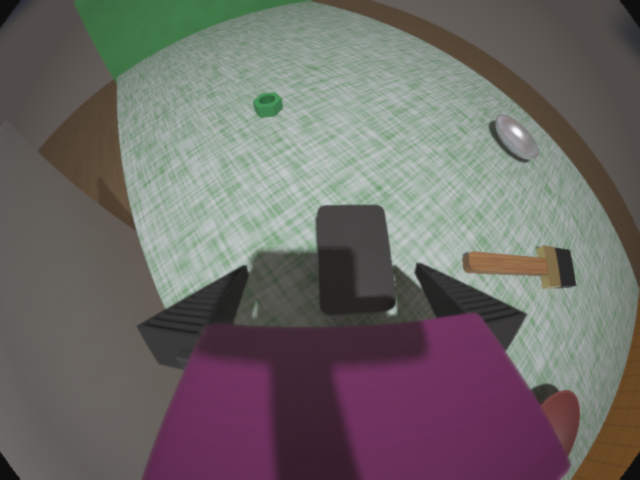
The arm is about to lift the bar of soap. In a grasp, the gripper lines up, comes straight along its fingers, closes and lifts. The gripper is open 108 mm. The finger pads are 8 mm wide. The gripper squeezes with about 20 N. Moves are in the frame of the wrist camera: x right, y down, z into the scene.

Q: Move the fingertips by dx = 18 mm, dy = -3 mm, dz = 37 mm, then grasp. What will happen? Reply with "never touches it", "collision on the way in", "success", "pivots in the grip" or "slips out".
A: success

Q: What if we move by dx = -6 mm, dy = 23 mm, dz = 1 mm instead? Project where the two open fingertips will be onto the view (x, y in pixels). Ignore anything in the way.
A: (240, 304) and (404, 302)

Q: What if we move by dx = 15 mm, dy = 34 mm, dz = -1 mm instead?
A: (271, 322) and (431, 315)

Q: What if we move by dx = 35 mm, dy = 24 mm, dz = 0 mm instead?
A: (303, 308) and (456, 299)

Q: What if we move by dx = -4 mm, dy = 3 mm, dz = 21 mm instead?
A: (251, 271) and (399, 269)

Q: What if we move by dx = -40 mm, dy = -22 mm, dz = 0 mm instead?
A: (193, 235) and (356, 233)

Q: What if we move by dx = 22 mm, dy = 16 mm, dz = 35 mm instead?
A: (289, 285) and (422, 281)
